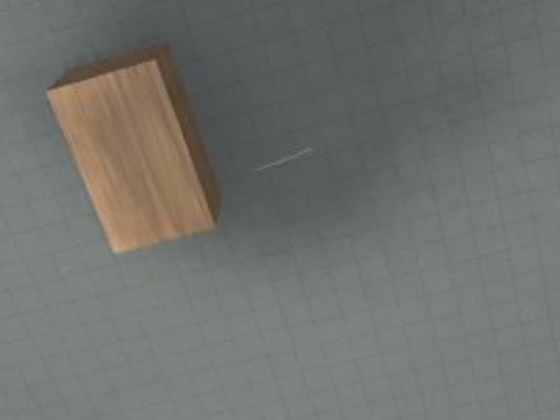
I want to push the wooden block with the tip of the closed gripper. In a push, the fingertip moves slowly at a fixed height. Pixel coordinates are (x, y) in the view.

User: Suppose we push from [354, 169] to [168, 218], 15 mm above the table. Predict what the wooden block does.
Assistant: It slides, and turns clockwise by about 35° (seen from above).
